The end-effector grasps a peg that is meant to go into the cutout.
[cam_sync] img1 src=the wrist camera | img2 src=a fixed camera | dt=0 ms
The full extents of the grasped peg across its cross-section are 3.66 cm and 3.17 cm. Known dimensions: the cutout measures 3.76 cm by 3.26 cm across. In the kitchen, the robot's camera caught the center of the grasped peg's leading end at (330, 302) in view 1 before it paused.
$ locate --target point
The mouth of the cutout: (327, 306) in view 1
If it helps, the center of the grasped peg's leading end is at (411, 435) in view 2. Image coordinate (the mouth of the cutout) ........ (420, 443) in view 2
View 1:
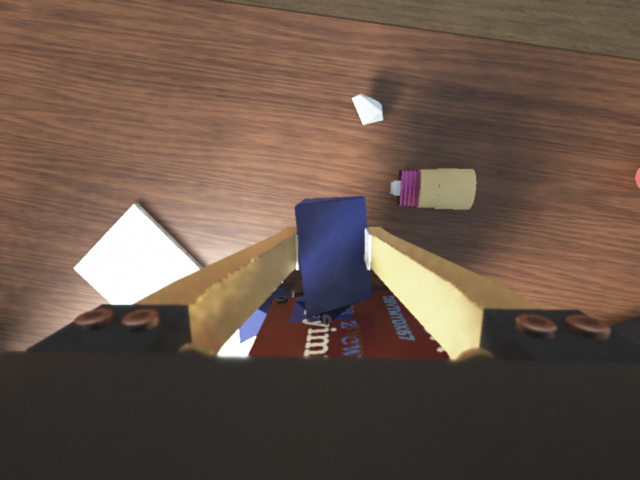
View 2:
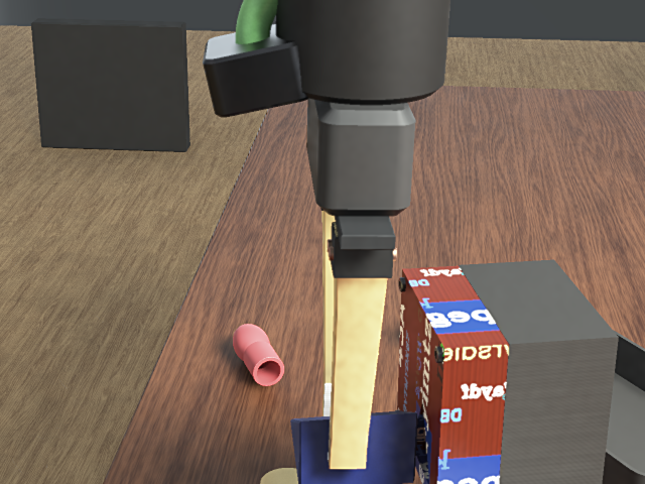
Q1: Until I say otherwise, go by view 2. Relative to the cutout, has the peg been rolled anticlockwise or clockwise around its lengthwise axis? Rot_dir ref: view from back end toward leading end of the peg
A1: Clockwise
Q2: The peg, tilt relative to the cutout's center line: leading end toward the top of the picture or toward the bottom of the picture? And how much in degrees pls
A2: 0.0°
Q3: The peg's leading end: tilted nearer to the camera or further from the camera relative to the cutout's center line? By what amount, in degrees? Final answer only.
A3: 0.1° further
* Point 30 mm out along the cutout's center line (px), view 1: (322, 251)
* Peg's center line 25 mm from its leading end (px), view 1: (326, 254)
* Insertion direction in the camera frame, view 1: [0.09, 0.98, 0.20]
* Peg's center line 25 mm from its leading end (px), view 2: (357, 439)
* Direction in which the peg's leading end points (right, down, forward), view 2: [0.99, -0.05, 0.15]
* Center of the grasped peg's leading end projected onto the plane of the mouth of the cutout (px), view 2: (420, 434)
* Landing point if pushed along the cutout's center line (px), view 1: (331, 309)
